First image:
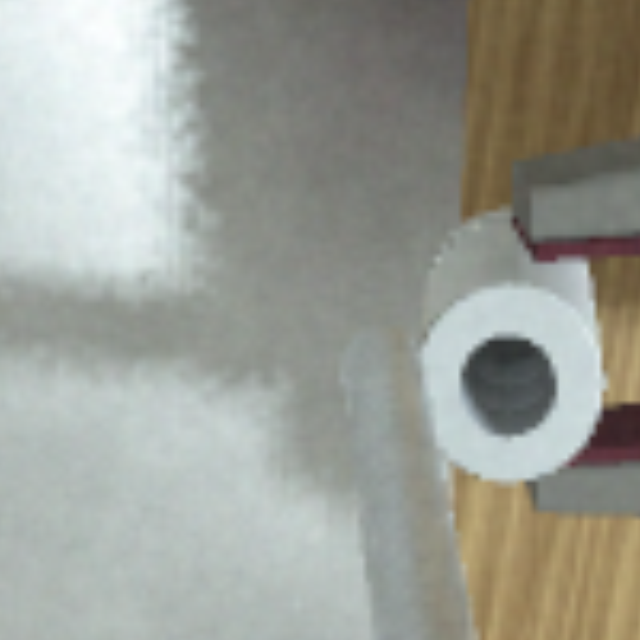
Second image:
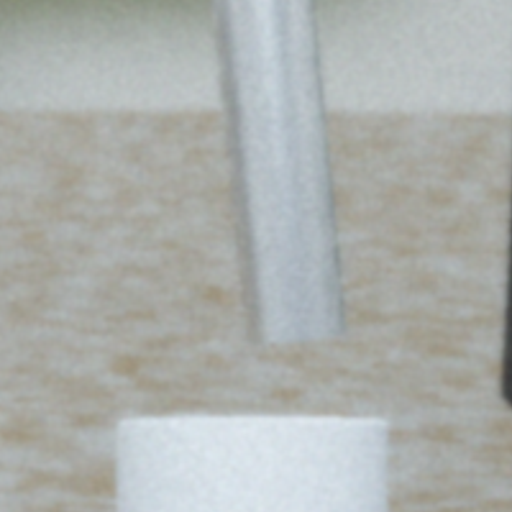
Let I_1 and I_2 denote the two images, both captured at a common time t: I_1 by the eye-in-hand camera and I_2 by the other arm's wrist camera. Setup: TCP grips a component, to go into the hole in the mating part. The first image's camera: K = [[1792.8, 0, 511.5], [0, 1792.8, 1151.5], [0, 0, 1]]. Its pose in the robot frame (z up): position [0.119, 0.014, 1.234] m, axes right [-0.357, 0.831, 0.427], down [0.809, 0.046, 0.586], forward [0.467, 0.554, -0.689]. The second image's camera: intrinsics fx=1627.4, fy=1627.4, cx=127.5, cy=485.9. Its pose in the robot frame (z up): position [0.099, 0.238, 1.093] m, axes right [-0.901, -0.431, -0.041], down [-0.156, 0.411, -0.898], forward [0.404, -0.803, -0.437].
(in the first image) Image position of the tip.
(383, 366)
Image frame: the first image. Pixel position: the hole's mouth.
(508, 387)
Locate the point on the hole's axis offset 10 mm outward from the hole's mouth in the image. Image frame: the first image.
(508, 414)
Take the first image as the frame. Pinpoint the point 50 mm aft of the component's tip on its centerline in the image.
(416, 588)
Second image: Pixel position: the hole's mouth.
(251, 420)
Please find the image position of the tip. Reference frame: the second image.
(297, 338)
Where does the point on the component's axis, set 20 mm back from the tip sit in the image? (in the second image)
(273, 114)
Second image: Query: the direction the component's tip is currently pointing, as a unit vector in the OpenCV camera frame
[0.12, 0.99, 0.12]
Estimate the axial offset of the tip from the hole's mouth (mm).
8 mm
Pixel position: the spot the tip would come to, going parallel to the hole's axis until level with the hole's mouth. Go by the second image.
(296, 424)
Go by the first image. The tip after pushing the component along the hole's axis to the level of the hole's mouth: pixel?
(386, 346)
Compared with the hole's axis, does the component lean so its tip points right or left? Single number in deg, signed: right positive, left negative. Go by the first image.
-7
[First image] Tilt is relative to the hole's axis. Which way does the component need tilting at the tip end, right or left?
Right
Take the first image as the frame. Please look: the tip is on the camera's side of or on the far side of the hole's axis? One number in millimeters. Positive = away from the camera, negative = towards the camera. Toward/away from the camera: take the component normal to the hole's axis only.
-3
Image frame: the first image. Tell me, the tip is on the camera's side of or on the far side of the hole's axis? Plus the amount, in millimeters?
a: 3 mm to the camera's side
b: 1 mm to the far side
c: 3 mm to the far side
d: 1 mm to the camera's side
a
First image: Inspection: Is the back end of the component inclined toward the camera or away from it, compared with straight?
The back end is inclined 5° away from the camera.
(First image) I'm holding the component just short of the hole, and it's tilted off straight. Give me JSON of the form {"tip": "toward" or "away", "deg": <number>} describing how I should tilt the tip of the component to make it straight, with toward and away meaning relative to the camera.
{"tip": "away", "deg": 5}
